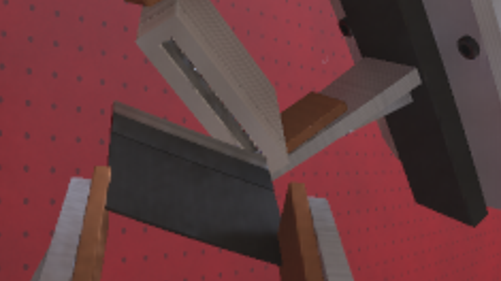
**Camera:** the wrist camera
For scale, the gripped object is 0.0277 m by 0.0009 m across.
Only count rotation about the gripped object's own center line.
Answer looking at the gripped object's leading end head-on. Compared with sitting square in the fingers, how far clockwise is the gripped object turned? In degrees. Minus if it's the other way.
-19
